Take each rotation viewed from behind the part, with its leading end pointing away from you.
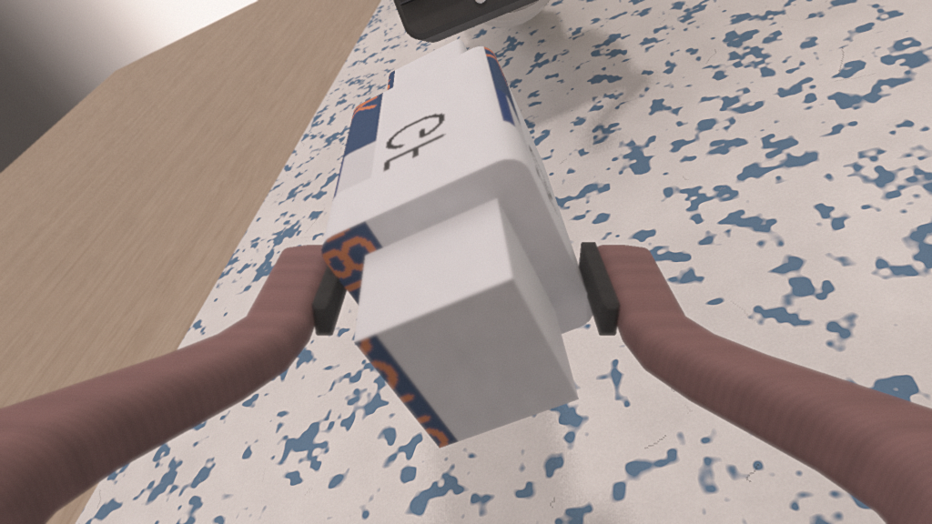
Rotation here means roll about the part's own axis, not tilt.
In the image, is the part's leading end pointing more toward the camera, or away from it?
away
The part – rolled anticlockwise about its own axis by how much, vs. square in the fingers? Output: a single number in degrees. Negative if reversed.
+25
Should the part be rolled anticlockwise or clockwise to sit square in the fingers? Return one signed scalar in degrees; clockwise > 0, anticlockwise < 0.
+25
